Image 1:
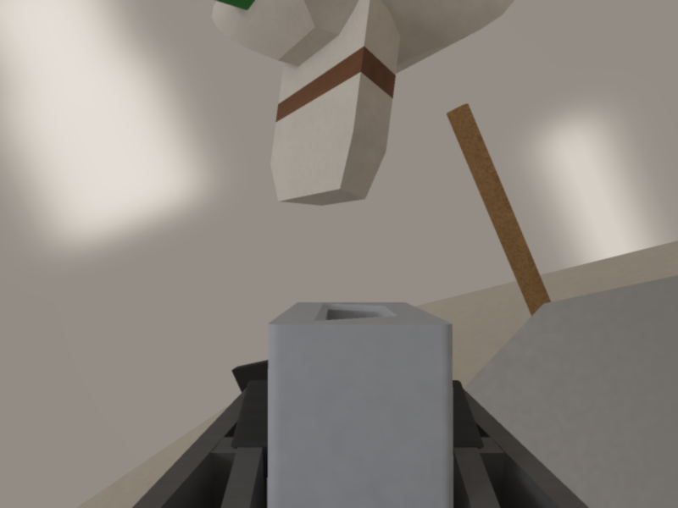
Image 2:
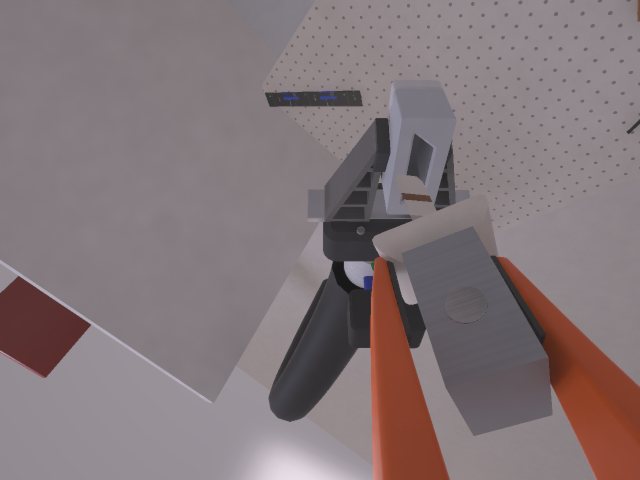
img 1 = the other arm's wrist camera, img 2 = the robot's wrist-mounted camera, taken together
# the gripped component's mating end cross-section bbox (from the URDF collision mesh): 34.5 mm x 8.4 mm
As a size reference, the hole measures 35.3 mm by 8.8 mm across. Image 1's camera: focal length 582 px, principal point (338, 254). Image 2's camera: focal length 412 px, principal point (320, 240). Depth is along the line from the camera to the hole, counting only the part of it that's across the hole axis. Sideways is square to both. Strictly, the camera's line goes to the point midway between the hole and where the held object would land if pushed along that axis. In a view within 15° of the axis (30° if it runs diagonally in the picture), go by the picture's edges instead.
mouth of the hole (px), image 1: (354, 310)
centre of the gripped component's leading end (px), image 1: (323, 199)
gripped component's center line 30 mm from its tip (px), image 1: (347, 14)
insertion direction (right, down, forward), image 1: [0.00, 1.00, -0.03]
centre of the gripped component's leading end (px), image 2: (413, 194)
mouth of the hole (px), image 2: (418, 171)
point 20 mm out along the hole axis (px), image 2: (426, 202)
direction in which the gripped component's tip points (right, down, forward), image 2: [-0.12, -0.71, 0.69]
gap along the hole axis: 17 mm
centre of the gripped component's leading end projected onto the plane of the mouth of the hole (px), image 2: (407, 167)
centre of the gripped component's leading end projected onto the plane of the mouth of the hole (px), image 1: (323, 309)
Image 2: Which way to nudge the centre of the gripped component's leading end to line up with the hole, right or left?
right
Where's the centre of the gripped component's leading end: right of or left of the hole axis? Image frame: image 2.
left
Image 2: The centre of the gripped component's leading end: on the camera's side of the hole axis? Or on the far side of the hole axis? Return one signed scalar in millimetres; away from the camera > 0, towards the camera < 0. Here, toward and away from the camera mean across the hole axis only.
-3
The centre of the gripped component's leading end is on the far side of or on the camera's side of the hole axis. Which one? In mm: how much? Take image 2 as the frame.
camera's side, 3 mm
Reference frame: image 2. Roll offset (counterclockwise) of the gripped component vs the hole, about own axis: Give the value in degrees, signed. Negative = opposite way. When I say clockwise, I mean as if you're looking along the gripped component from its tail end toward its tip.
+25
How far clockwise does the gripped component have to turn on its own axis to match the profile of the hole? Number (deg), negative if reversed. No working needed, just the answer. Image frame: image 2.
+25
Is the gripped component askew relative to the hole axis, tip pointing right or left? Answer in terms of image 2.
left
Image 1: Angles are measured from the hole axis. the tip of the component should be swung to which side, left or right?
right
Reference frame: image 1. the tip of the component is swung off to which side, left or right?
left
